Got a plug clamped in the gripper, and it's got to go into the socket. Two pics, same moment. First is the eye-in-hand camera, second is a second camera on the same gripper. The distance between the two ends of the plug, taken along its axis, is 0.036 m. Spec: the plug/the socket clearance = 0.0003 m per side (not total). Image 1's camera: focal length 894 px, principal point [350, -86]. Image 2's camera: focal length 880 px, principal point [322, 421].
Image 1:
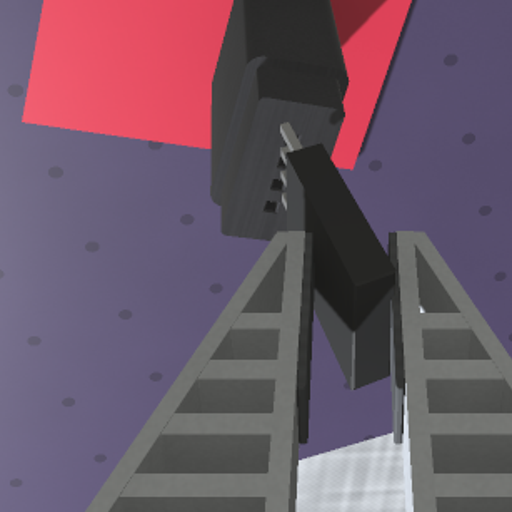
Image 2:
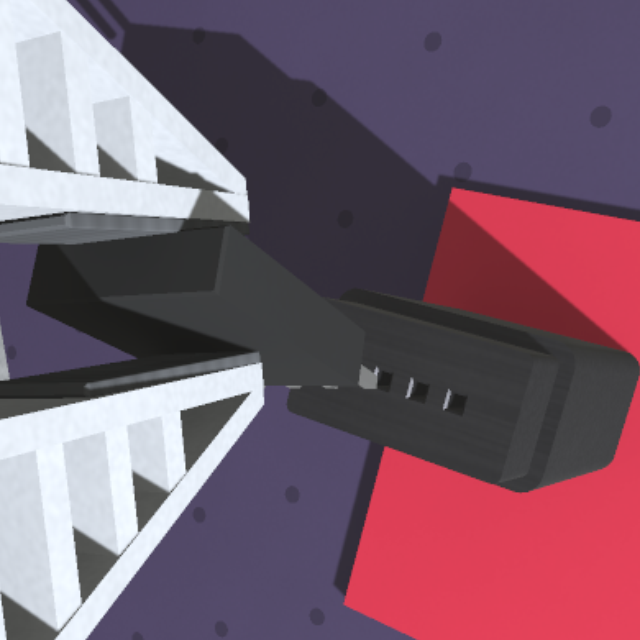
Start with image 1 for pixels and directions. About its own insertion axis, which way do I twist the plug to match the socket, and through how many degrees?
Clockwise, through 16 degrees.
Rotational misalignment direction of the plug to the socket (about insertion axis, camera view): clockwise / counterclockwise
counterclockwise
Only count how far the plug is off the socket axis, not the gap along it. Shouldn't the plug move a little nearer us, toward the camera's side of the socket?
No
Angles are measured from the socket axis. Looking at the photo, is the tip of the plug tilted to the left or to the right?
To the left.
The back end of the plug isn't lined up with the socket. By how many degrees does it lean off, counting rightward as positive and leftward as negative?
+15°
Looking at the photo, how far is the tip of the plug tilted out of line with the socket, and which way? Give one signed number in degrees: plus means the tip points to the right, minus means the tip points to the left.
-15°
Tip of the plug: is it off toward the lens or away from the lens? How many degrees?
Toward the lens, 4°
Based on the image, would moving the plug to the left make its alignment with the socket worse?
No
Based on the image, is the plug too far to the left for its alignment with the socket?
No
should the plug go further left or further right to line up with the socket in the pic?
further left
